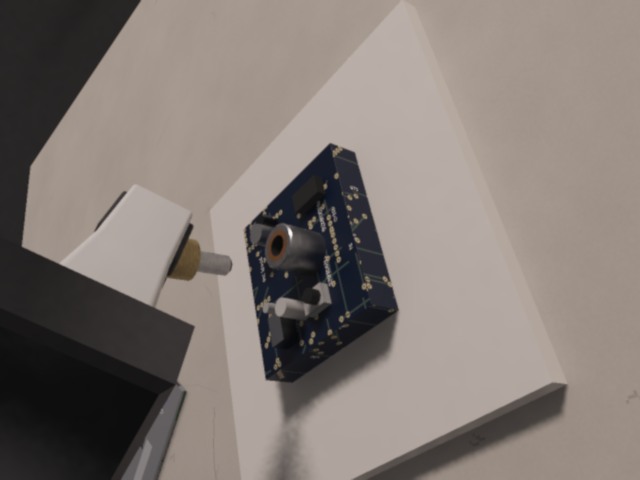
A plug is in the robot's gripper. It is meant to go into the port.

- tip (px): [228, 266]
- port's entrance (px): [277, 245]
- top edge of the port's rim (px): [279, 234]
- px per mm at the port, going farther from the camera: 2.0
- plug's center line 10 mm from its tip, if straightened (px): [195, 259]
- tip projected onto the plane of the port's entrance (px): [263, 273]
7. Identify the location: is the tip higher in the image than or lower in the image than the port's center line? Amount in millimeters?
8.3 mm lower
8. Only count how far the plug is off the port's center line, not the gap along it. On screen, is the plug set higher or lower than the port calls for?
lower
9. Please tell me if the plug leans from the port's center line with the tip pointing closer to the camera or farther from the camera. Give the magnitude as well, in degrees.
1° closer
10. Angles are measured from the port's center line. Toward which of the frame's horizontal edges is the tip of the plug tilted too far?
Toward the top edge
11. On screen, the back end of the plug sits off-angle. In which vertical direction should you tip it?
Up
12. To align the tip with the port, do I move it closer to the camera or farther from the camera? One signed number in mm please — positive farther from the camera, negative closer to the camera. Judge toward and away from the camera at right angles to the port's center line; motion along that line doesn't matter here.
-3.9
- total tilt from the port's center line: 3°
